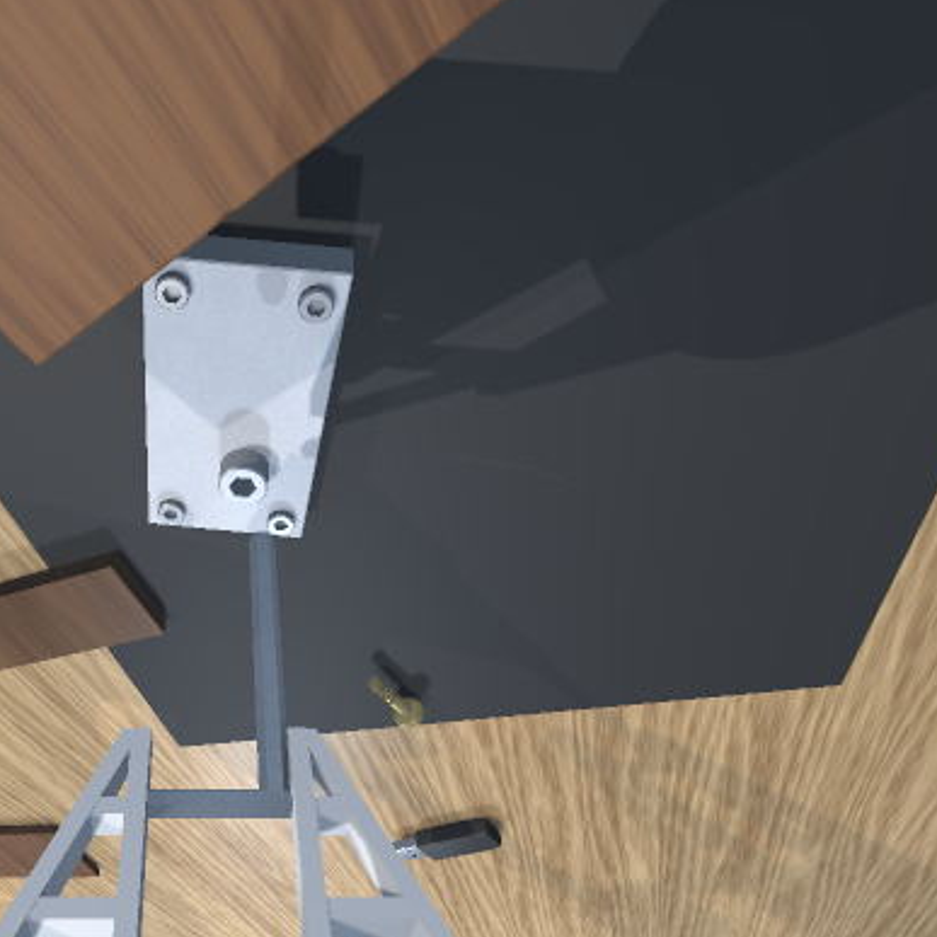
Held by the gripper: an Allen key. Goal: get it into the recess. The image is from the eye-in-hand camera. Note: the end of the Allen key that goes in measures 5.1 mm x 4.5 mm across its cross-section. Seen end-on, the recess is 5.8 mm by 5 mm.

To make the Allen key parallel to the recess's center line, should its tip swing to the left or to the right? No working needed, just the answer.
right
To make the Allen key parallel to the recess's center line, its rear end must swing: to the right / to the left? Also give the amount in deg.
left, 5°
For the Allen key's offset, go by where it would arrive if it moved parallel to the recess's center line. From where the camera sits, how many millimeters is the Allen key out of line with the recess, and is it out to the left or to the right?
4.9 mm, to the right
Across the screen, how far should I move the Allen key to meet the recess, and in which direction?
4.9 mm to the left
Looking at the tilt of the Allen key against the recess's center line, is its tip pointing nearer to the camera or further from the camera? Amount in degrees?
0°
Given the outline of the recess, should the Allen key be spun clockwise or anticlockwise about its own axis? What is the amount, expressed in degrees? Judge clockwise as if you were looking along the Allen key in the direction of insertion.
Can't tell exactly from this view: somewhere between 13° clockwise and 19° anticlockwise. A closer look or another angle would help.
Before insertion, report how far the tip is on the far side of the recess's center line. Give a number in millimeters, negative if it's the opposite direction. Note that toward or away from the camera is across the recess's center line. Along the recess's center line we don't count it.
-1.2
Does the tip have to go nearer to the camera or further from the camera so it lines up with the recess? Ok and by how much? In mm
further, 1.2 mm
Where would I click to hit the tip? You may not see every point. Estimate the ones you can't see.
(261, 538)
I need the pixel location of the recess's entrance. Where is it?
(242, 487)
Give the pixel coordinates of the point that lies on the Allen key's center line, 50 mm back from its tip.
(272, 757)
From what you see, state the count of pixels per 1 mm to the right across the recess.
4.7
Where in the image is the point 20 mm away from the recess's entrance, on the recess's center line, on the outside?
(235, 556)
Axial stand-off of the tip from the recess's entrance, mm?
15.6 mm
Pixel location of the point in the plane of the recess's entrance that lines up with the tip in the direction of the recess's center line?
(265, 485)
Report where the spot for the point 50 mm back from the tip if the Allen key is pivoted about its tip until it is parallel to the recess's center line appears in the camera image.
(244, 754)
